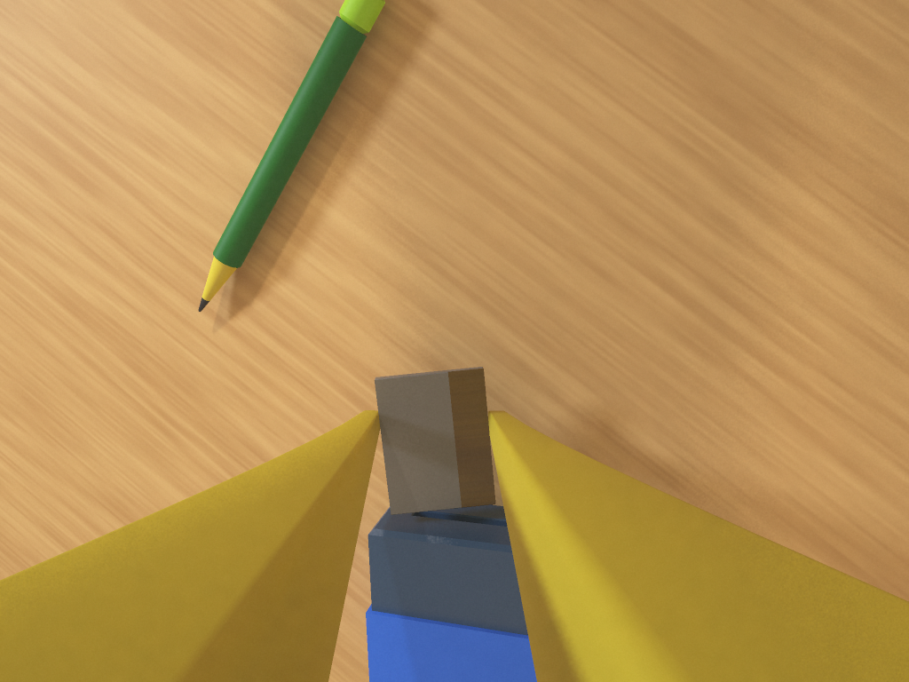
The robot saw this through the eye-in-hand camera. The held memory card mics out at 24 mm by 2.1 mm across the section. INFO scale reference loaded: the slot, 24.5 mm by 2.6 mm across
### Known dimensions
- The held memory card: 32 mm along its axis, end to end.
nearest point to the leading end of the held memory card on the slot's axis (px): (464, 505)

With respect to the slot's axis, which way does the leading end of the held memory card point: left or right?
right

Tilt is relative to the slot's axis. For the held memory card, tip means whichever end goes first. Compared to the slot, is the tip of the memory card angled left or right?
Right.
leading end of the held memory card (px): (443, 508)
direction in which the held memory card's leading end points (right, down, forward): [0.10, 0.98, 0.19]
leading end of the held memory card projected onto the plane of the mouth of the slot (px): (443, 521)

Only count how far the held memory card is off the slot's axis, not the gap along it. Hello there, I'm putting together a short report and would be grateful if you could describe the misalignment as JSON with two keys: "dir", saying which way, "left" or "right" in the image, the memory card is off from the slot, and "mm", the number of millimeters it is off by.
{"dir": "left", "mm": 4.7}

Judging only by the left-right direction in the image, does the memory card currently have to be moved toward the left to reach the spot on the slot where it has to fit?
No
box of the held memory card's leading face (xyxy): [391, 500, 495, 515]
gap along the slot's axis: 3.3 mm
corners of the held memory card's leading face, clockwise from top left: (391, 511), (495, 500), (495, 504), (391, 515)

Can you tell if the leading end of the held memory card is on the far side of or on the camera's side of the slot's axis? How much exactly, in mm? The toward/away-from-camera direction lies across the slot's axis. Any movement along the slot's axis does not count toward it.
1.2 mm to the camera's side
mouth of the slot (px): (464, 518)
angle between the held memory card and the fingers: 89°

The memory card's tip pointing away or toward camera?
toward

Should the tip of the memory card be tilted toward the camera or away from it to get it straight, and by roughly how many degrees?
Away from the camera, 2°

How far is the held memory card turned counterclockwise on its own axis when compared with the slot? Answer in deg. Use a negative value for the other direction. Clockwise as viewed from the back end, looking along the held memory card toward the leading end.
+17

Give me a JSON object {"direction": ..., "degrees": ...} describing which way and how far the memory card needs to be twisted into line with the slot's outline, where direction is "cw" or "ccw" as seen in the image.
{"direction": "cw", "degrees": 17}
